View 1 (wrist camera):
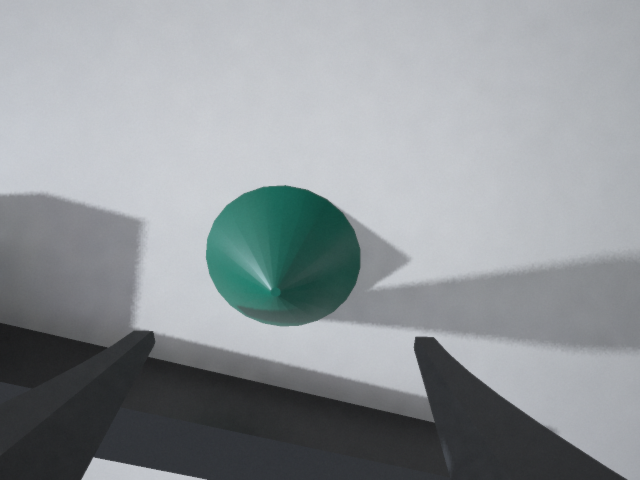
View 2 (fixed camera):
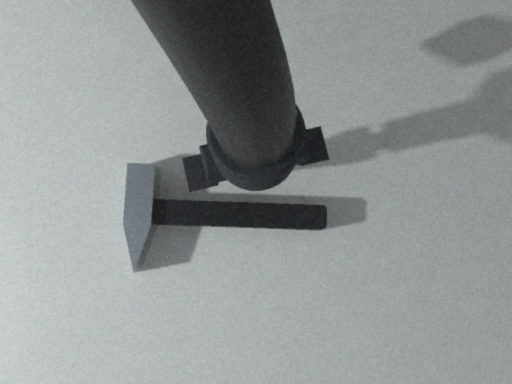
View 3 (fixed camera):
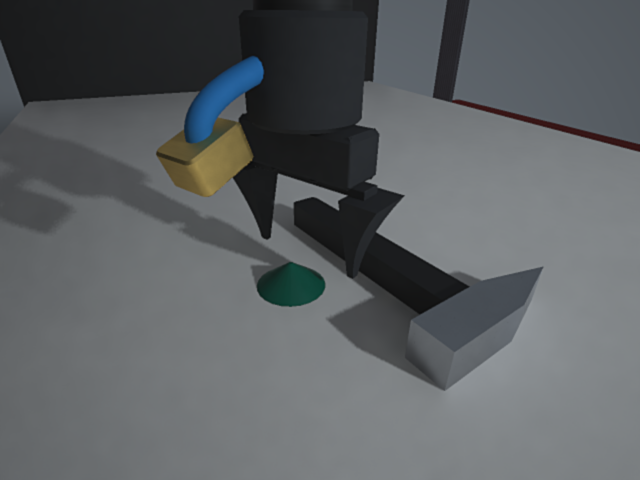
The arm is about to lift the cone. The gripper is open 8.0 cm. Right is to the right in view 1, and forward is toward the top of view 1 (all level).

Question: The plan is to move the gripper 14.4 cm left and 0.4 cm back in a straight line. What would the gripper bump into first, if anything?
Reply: The hammer
